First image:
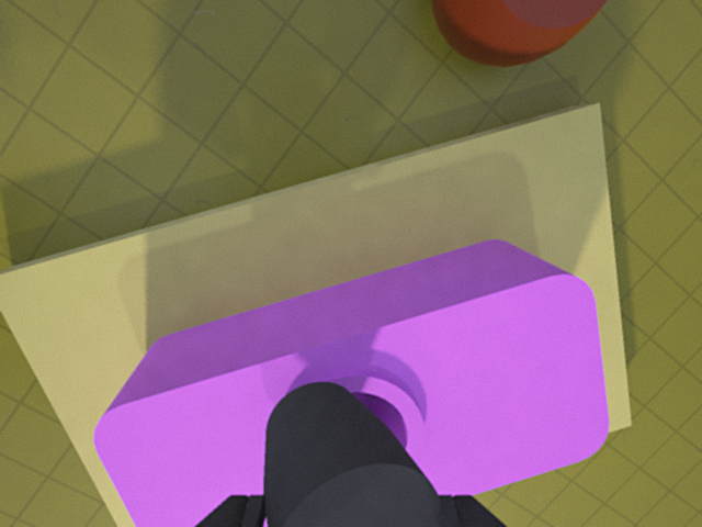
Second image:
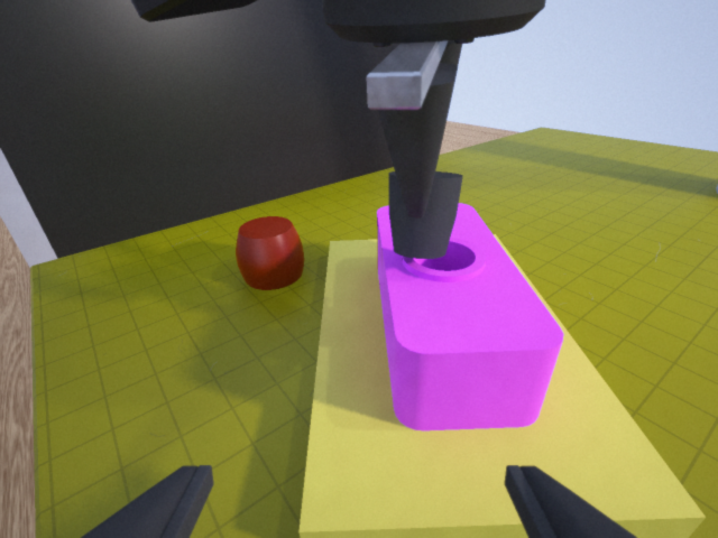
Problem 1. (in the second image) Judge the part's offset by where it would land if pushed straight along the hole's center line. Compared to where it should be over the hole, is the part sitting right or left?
left
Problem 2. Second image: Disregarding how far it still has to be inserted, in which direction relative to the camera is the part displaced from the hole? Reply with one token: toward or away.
toward
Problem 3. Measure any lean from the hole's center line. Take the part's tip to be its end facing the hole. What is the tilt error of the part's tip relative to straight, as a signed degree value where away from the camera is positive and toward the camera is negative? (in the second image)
-12°
